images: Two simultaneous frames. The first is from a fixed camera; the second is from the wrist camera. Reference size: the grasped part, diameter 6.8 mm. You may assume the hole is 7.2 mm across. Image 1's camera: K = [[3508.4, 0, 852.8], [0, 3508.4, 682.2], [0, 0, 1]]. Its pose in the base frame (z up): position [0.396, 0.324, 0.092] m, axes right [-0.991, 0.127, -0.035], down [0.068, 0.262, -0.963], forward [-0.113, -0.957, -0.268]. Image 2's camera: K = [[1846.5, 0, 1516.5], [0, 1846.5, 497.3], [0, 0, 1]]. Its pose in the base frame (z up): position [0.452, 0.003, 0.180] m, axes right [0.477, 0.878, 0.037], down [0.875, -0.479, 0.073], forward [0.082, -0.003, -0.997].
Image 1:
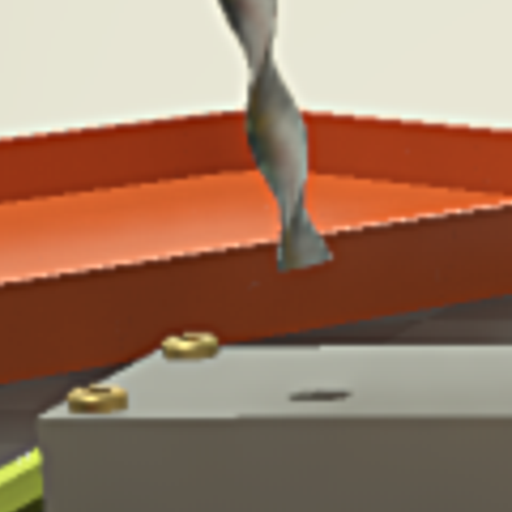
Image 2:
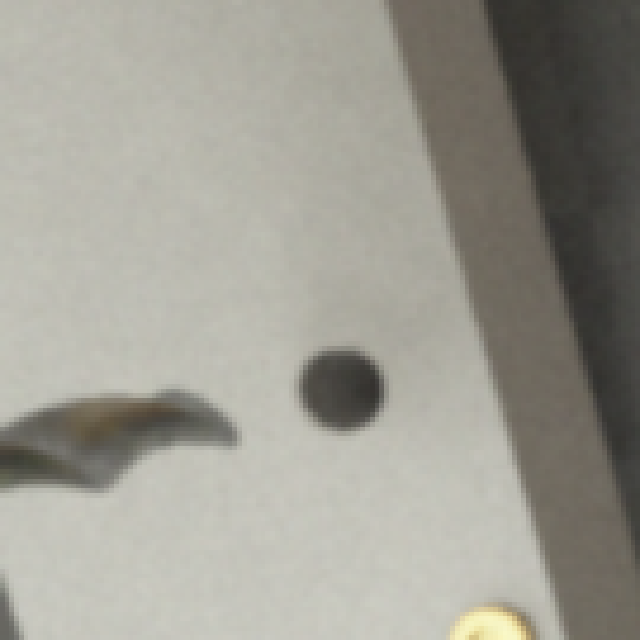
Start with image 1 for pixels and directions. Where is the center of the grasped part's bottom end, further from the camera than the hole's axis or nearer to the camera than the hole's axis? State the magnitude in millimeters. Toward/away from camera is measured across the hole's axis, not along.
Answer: 2.8 mm further
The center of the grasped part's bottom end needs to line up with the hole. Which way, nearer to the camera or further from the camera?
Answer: nearer
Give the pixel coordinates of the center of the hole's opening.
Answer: (321, 395)
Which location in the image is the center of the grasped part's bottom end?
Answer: (304, 264)
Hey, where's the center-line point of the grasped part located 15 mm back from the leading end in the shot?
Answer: (276, 136)
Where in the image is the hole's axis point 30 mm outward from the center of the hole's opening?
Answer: (301, 135)
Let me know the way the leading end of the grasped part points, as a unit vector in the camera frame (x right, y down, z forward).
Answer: [0.17, 0.95, 0.27]
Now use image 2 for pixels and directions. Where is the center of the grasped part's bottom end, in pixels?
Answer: (199, 419)
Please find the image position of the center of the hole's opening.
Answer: (339, 389)
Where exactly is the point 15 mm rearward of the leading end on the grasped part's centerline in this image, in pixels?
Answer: (70, 451)
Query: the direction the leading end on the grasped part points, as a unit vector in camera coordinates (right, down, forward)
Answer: [-0.09, -0.19, 0.98]
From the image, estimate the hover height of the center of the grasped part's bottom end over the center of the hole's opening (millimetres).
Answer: 14.8
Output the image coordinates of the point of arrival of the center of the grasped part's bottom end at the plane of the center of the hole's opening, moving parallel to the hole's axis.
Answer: (316, 413)
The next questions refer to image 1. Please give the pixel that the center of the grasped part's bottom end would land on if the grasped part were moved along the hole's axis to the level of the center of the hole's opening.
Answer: (314, 391)
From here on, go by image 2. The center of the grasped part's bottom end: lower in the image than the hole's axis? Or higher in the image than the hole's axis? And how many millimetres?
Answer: 2.0 mm lower
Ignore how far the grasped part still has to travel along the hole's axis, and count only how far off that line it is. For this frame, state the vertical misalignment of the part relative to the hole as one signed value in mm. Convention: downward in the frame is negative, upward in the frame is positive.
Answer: -2.0 mm
